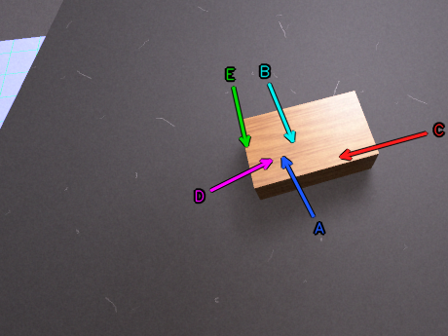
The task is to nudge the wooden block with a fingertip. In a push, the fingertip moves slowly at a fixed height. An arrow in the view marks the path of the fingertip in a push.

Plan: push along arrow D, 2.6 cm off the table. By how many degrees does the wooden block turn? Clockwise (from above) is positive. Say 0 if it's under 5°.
0

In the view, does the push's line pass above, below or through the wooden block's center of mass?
Through it

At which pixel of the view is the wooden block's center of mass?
(307, 145)

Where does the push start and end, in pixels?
From (211, 190) to (270, 160)
